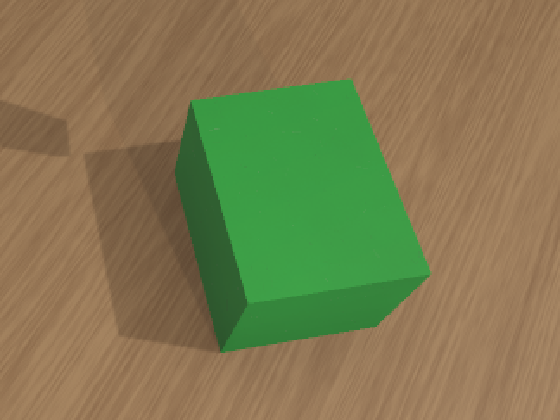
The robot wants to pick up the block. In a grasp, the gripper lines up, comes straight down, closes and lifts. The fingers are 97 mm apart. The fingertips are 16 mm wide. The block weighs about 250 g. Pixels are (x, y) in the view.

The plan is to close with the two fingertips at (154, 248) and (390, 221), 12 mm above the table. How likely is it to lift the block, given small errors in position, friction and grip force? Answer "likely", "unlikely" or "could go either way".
likely
